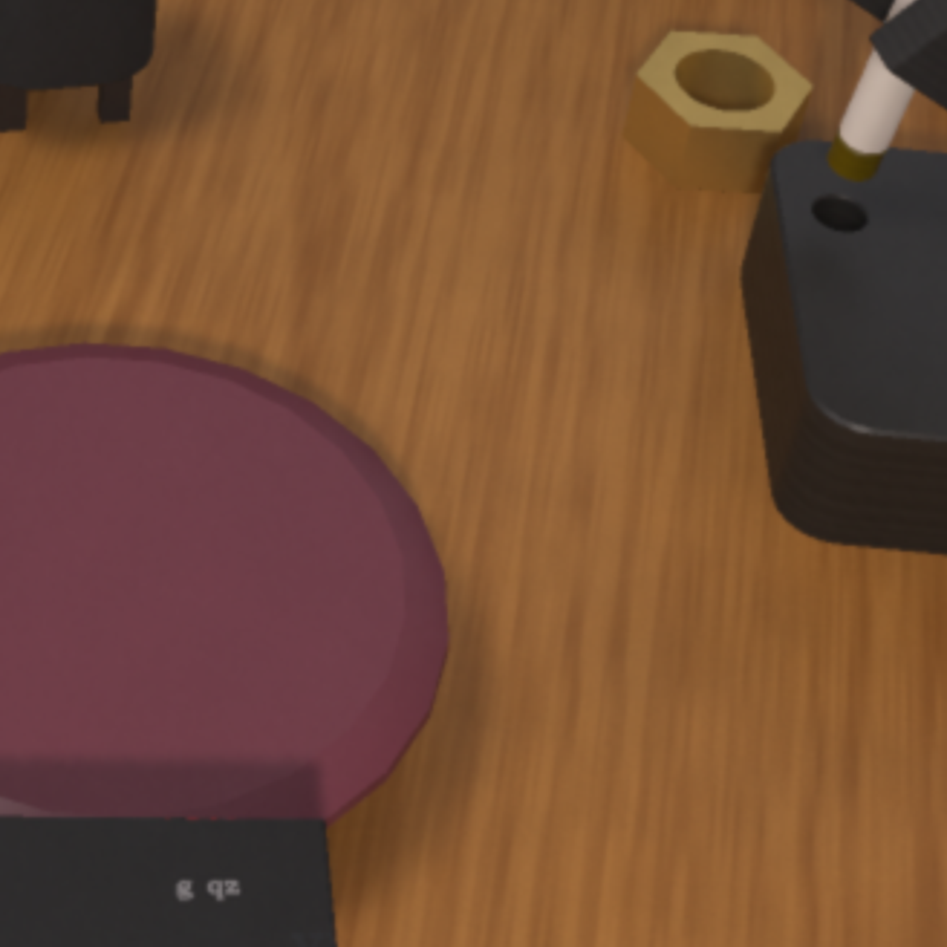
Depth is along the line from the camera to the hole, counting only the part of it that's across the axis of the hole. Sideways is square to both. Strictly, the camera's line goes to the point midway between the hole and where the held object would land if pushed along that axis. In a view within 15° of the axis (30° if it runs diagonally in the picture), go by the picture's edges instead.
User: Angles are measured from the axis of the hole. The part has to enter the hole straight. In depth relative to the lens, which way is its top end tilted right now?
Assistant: Toward the lens
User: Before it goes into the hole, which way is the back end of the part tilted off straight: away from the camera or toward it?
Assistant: The back end is tilted 6° toward the camera.
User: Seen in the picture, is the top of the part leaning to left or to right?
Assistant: right
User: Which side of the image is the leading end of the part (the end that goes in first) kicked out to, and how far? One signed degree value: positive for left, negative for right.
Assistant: 5°
